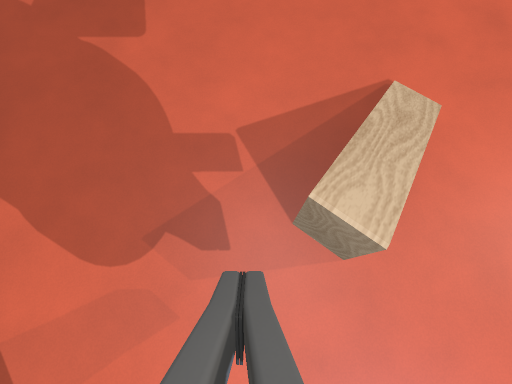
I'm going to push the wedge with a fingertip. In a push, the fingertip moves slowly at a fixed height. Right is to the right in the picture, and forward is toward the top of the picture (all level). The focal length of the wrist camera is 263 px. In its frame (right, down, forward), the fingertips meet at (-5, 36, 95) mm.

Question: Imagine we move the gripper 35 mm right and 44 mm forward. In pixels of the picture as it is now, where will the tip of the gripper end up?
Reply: (329, 178)

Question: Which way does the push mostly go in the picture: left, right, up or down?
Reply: up

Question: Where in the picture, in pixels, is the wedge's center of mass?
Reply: (367, 172)

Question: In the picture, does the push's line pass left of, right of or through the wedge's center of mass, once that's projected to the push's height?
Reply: Left of it

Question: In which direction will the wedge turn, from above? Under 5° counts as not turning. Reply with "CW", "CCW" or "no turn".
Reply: CW
